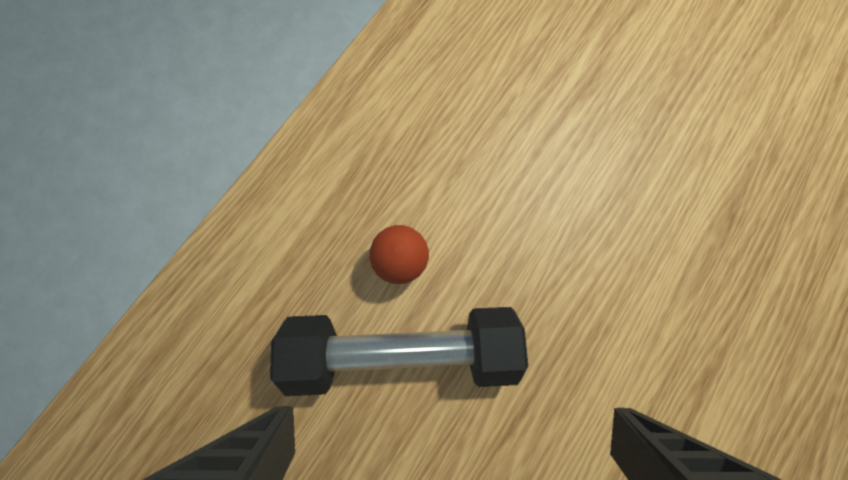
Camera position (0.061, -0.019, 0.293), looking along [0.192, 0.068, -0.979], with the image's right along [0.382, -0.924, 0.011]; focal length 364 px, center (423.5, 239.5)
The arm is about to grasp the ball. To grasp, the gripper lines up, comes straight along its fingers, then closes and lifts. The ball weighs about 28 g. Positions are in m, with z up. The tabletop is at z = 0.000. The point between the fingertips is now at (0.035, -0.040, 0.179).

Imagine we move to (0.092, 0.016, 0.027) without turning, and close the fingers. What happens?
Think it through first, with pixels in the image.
Open fingertips: (330, 256) and (454, 257)
Their height above the table: 0.027 m
Way in: clear.
The fingers overlap it by 0.017 m from their tips.
Width at the pads: 0.043 m
Once gripped, the pads press on it about 10° from head-on.
Weight: about 28 g
Center of mass: (399, 254)
The pads can hold that.
Answer: It's held firmly, and lifts cleanly.
